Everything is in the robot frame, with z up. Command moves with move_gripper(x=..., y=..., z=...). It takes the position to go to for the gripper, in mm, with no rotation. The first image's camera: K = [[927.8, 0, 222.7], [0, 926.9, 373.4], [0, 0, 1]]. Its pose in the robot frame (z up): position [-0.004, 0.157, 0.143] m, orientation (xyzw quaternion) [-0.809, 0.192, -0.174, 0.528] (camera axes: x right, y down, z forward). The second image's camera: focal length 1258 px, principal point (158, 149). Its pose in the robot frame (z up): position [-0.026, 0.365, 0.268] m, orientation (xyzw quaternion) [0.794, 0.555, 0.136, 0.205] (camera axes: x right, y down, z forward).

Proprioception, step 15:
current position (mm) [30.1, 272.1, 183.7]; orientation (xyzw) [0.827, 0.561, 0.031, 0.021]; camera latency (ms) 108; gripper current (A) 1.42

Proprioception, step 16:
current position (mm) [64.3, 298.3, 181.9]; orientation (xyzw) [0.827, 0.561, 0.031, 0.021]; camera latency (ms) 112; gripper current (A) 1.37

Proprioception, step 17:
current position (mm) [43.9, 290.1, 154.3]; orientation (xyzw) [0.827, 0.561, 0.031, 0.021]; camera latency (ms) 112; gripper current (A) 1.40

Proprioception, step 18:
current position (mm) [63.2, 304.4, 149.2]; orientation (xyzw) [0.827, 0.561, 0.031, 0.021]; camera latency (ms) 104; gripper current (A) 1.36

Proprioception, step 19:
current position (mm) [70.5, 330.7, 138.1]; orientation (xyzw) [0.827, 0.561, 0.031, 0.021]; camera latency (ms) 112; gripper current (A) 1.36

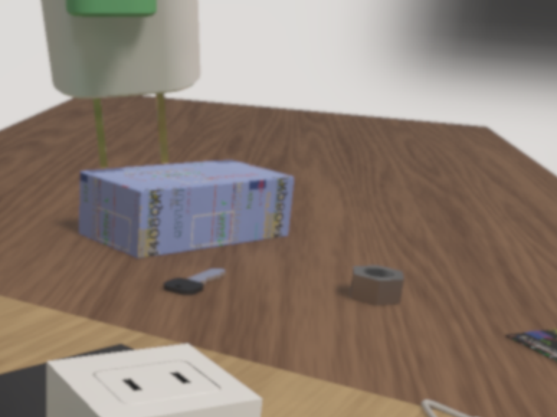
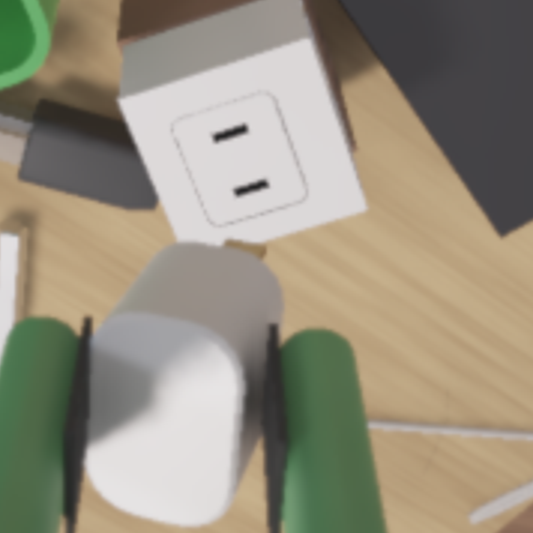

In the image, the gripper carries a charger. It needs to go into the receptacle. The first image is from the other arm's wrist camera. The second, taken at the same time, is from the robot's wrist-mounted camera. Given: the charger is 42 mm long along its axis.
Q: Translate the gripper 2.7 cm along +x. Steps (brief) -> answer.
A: Now at [70.5, 330.7, 138.1]
Move by [27.0, 0.0, 0.0]
x: 70.5 + 27.0 = 97.5
y: 330.7 + 0.0 = 330.7
z: 138.1 + 0.0 = 138.1
Answer: move_gripper(x=97.5, y=330.7, z=138.1)
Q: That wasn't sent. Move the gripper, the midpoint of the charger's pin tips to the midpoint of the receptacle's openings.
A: move_gripper(x=78.4, y=330.1, z=86.1)
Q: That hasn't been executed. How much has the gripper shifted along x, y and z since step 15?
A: [40.4, 58.6, -45.6]
